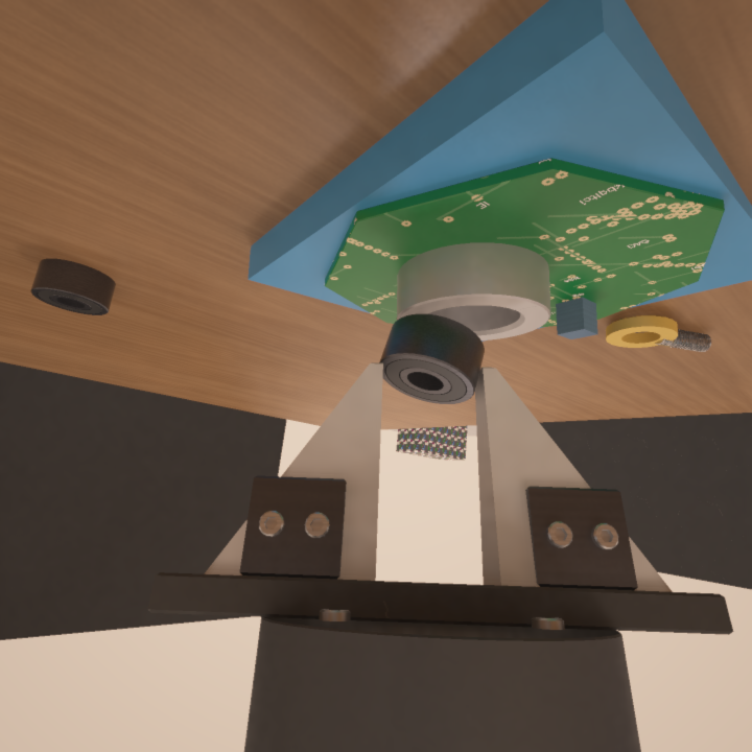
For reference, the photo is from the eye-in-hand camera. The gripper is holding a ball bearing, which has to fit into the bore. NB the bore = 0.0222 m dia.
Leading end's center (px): (436, 342)
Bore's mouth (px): (471, 322)
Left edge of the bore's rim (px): (424, 323)
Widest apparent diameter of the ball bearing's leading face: 96 px
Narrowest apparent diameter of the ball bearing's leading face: 49 px
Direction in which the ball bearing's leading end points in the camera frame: [0.30, -0.86, 0.42]
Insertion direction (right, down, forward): [0.03, -0.98, 0.18]
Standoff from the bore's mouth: 5.5 mm
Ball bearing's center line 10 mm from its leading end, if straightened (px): (436, 385)
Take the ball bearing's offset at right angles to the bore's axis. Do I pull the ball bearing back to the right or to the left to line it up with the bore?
right
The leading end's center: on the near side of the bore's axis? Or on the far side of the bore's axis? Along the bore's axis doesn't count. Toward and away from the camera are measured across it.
Near side
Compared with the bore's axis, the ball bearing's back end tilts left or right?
Left
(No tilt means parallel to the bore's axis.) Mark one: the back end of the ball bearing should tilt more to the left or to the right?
right
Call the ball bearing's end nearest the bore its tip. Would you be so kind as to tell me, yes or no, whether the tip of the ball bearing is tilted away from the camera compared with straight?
Yes
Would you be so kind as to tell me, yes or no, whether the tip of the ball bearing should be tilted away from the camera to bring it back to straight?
No
